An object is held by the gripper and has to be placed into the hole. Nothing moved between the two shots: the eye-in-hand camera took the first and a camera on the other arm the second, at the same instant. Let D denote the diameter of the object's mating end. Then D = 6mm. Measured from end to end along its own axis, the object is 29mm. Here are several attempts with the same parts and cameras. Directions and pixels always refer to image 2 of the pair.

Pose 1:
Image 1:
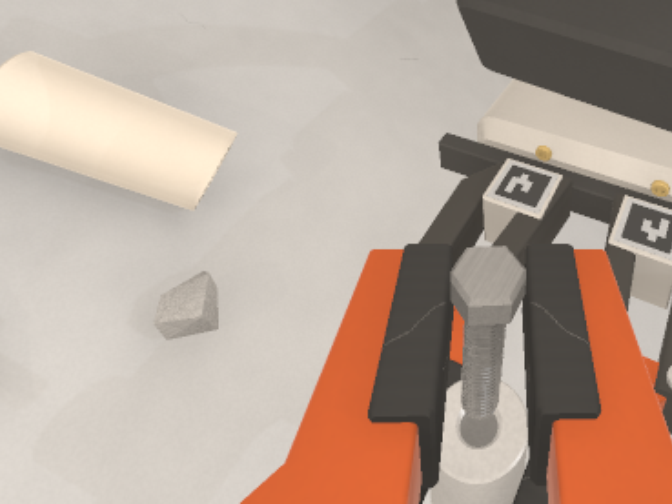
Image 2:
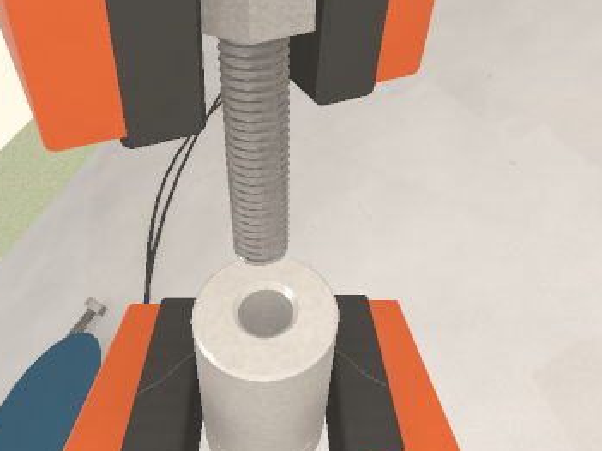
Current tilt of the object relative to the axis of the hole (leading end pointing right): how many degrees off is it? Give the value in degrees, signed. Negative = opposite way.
+1.6

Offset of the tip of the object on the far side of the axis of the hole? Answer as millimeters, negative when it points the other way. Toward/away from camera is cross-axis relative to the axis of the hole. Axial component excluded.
+1

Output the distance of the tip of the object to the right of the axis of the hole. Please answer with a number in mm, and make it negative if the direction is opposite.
-1
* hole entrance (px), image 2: [266, 308]
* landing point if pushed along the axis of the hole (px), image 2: [261, 299]

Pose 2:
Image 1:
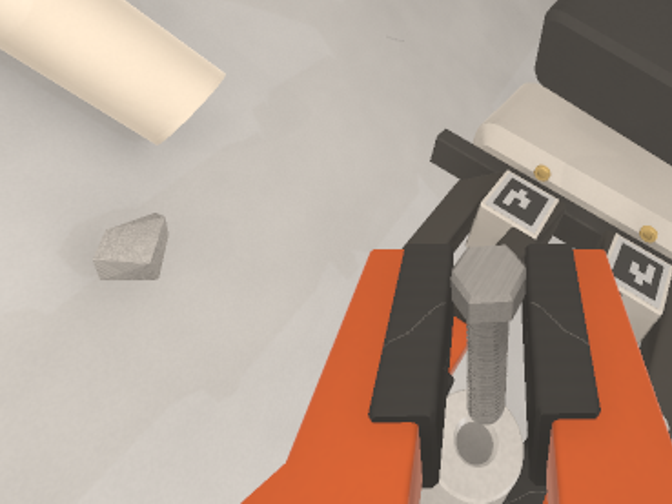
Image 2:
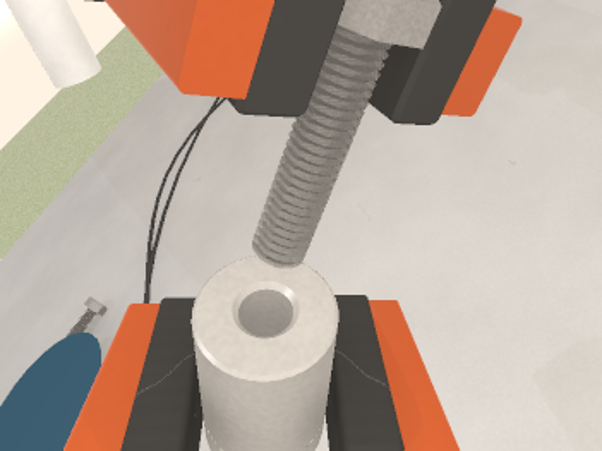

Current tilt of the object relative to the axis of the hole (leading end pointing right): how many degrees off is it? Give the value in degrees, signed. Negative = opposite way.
-15.8

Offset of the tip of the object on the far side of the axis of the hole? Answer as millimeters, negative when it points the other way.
0

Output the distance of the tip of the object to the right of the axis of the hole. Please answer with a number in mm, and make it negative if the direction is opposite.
+1
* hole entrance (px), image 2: [266, 308]
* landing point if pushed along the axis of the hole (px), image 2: [276, 304]
